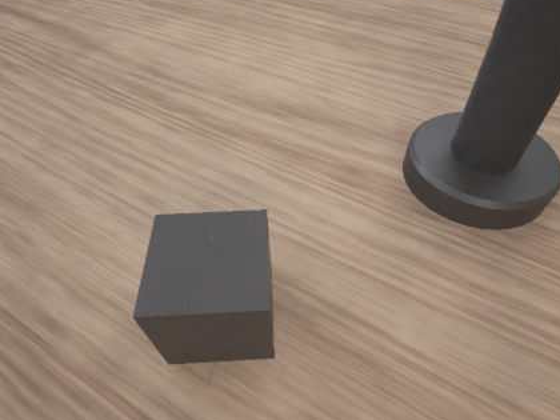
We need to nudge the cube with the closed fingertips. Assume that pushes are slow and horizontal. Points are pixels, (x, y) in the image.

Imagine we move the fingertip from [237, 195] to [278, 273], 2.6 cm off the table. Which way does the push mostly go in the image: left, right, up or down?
down

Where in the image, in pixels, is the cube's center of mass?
[216, 288]

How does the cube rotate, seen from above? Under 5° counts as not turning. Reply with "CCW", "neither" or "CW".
CW
